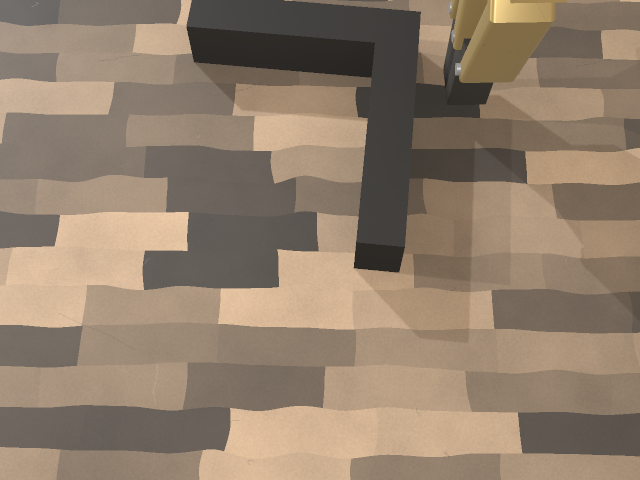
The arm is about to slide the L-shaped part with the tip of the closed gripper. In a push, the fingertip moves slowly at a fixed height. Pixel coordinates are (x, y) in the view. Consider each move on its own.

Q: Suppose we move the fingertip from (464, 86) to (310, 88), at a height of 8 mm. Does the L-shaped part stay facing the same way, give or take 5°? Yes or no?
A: No

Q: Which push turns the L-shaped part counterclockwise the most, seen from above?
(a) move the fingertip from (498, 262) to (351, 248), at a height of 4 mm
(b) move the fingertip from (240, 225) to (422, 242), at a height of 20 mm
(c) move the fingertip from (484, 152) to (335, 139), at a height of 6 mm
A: (b)

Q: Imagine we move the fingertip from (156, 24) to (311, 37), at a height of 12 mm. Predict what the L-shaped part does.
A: It slides, and turns clockwise by about 15° (seen from above).
